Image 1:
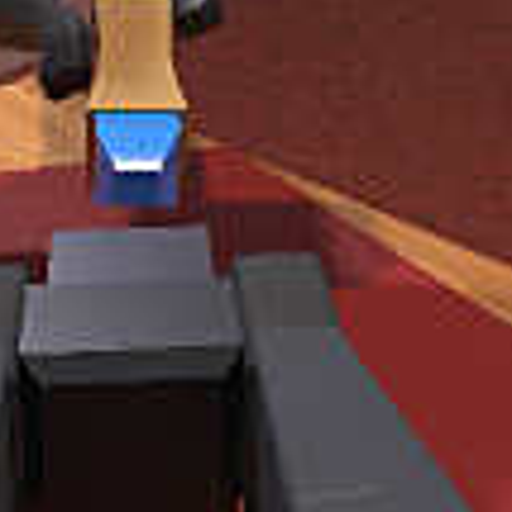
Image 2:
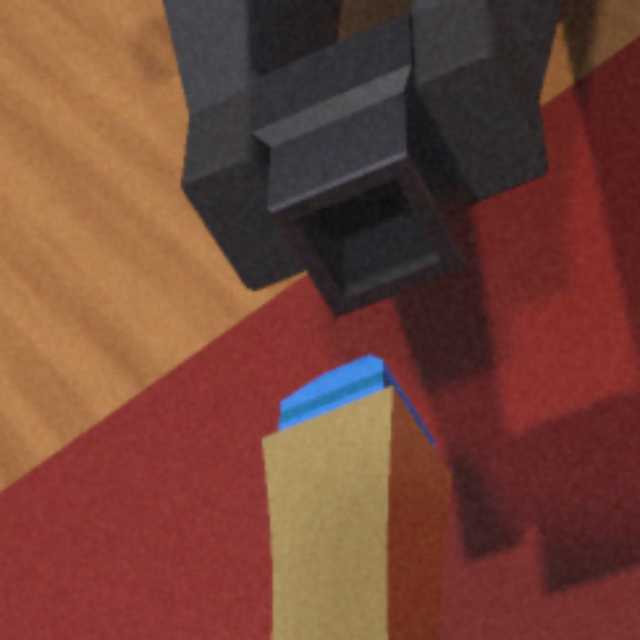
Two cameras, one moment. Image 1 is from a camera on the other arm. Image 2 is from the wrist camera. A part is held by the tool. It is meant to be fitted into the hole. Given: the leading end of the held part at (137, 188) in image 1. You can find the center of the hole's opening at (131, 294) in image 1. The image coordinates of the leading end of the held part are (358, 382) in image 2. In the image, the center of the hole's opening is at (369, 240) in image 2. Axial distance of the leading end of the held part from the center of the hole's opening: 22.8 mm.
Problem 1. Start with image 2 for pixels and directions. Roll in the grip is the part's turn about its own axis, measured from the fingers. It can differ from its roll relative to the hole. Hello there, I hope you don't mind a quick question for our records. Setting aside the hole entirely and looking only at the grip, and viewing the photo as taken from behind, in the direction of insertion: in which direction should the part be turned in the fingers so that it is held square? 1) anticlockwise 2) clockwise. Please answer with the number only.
2
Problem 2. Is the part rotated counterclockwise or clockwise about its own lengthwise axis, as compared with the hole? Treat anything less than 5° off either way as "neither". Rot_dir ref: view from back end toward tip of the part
neither
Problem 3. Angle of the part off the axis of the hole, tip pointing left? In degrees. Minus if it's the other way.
0
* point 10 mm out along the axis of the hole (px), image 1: (130, 246)
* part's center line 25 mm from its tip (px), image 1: (134, 105)
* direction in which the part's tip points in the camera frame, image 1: [0.10, 0.27, -0.96]
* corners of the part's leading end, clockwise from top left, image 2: (323, 374), (369, 354), (394, 391), (347, 410)
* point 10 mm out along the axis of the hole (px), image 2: (370, 300)
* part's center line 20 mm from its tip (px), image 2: (357, 533)
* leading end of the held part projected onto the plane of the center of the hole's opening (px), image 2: (358, 238)
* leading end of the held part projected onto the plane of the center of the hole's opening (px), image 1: (139, 288)
